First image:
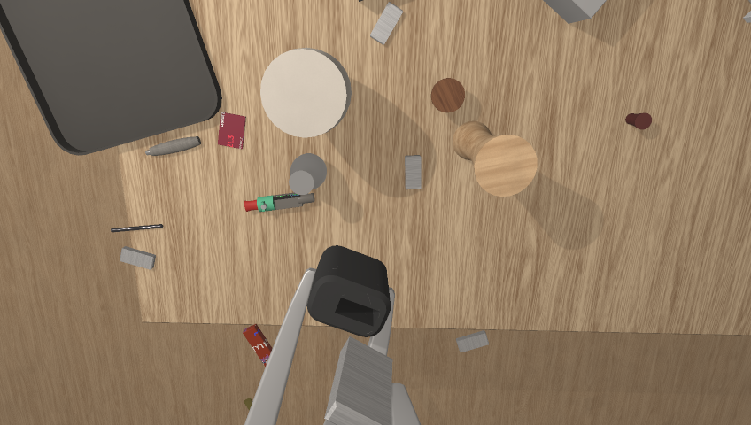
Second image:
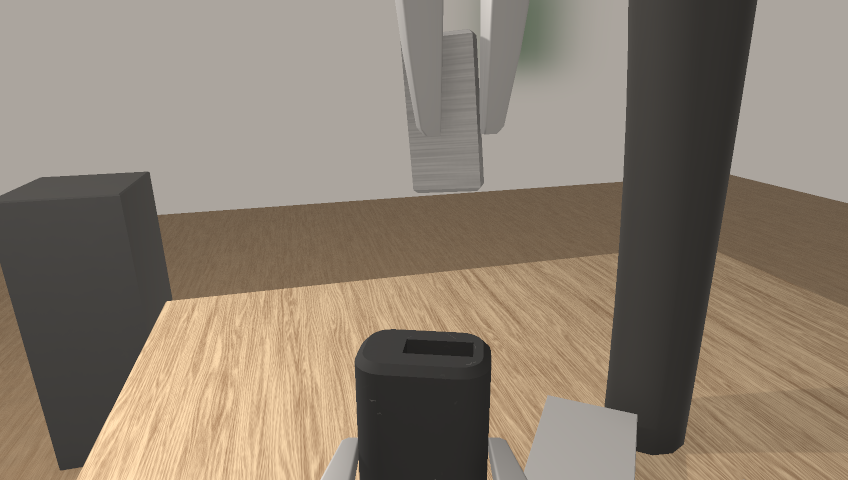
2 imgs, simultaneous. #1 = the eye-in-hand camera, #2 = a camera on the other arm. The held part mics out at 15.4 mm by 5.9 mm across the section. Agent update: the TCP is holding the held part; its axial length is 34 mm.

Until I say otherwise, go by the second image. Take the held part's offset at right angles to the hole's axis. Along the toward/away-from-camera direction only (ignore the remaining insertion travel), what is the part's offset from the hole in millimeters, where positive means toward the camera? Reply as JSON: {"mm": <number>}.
{"mm": -5.7}

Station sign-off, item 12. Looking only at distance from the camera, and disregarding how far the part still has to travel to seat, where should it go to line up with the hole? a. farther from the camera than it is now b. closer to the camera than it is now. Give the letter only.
b

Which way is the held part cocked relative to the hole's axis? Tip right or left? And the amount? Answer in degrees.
Right, 5°

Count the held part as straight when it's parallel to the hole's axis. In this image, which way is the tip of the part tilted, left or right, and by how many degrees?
Right, 5 degrees

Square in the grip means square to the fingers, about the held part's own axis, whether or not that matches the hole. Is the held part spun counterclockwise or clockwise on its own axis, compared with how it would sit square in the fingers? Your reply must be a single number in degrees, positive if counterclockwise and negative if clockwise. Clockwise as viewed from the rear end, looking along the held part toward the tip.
-29

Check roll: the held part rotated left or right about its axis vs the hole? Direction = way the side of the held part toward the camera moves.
Left
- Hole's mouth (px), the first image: [357, 312]
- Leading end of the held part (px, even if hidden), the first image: [366, 353]
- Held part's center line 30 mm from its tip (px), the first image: [358, 415]
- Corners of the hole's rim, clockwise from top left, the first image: [340, 297], [380, 311], [373, 326], [334, 312]
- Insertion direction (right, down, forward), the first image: [-0.02, -0.26, 0.96]
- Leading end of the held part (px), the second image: [449, 190]
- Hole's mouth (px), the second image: [438, 347]
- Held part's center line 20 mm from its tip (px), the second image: [443, 100]
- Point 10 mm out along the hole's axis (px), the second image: [439, 309]
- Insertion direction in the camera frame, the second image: [0.00, 0.96, 0.28]
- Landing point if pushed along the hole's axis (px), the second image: [447, 336]
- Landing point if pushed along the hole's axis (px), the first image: [366, 300]

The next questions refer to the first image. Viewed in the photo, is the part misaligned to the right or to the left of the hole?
Right

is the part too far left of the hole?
no
